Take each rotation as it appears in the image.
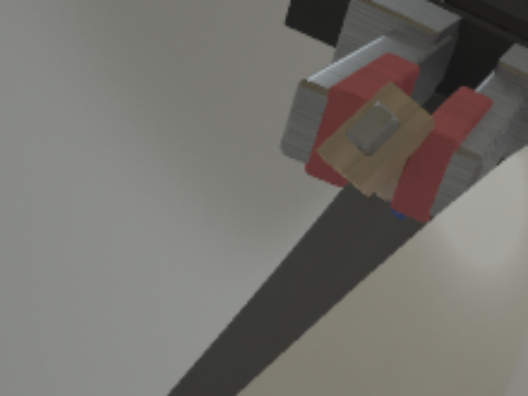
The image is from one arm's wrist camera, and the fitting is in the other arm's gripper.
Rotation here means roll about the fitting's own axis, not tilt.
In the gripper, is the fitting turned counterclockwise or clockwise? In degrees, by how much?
clockwise, 17.6°
